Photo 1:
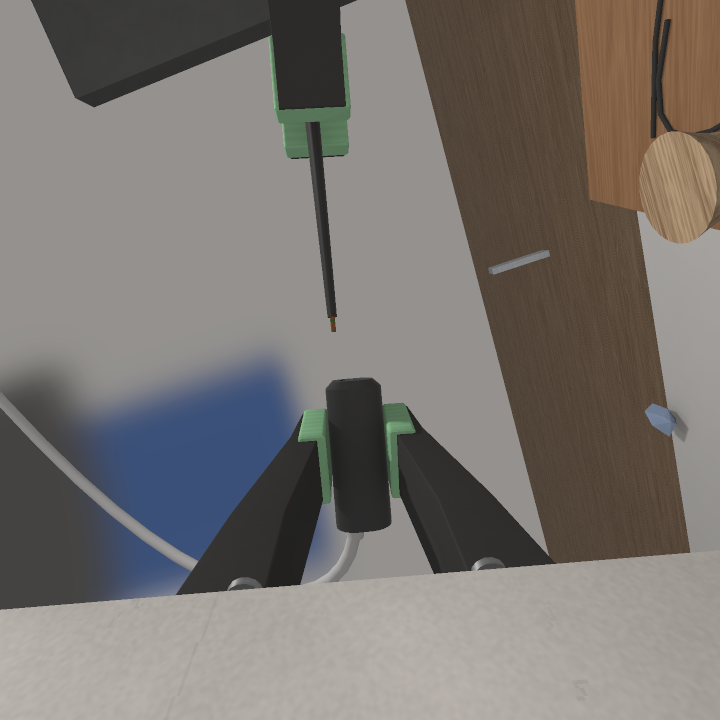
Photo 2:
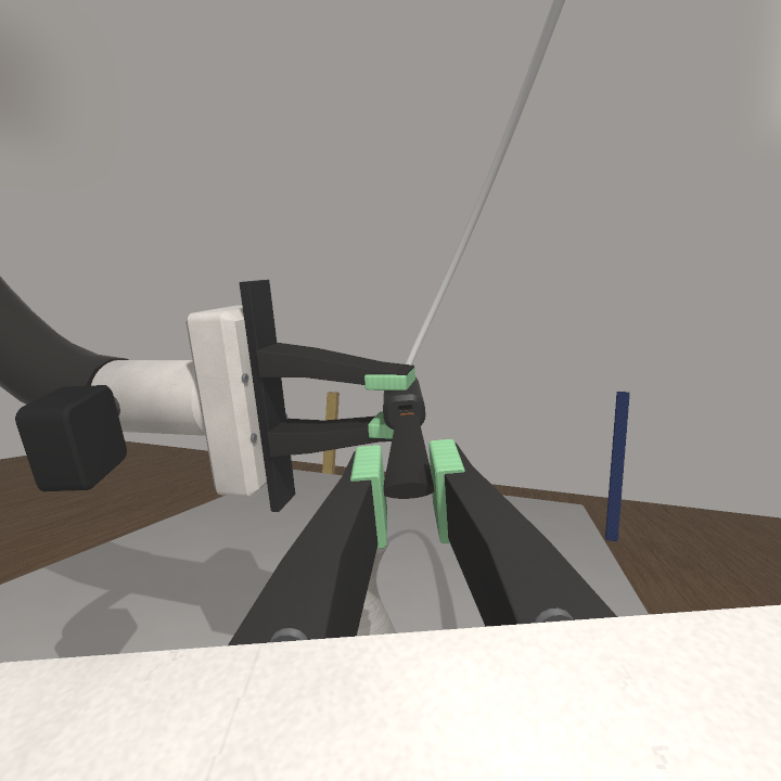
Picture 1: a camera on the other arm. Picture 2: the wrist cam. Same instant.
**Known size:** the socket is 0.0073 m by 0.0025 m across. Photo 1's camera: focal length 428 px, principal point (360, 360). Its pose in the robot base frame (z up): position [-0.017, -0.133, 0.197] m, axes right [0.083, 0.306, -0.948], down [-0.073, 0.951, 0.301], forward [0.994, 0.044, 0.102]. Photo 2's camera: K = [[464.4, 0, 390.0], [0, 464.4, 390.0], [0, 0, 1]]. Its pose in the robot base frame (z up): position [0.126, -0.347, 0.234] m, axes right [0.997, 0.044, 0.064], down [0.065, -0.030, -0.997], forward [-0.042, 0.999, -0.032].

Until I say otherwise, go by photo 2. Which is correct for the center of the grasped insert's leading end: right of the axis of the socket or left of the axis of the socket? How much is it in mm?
0.5 mm right
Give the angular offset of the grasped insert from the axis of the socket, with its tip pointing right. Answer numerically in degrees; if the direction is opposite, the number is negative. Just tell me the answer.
1.6
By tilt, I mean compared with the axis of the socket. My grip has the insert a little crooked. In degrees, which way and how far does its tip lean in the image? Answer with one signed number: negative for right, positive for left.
-1.6°
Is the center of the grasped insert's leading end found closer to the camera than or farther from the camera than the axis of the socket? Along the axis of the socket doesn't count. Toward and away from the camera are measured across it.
closer
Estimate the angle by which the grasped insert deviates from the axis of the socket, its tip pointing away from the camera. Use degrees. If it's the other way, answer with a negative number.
1.2
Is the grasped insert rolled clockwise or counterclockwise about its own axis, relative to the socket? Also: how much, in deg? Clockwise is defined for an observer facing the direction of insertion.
0.0°
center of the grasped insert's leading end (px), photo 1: (333, 331)
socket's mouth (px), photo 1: (342, 380)
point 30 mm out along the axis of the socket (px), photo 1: (335, 290)
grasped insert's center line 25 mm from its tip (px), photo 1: (326, 256)
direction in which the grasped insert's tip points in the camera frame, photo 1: [0.10, 0.99, 0.04]
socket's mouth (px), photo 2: (405, 407)
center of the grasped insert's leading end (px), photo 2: (407, 414)
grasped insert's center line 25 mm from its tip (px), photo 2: (407, 432)
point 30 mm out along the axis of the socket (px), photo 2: (407, 428)
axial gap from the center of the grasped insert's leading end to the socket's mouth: 16.4 mm
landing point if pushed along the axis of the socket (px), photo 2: (405, 404)
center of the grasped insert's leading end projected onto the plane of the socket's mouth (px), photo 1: (337, 380)
